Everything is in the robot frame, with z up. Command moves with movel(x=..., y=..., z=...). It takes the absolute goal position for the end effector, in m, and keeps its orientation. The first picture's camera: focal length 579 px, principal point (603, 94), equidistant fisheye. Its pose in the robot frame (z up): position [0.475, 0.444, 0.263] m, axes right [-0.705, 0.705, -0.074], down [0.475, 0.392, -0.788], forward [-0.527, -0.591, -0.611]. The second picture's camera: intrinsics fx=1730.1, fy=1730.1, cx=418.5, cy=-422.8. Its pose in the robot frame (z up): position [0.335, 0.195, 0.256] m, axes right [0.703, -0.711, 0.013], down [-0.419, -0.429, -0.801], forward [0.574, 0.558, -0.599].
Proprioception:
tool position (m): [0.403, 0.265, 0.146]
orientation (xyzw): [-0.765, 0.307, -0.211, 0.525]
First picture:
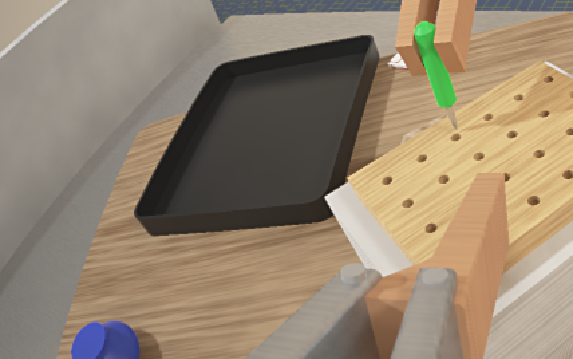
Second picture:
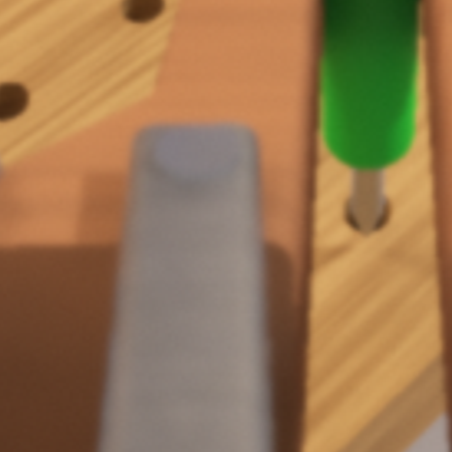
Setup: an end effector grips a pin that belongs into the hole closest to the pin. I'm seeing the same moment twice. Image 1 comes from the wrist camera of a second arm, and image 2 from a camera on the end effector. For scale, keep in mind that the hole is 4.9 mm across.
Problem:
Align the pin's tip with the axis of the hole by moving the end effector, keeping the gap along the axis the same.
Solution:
movel(x=0.405, y=0.267, z=0.146)
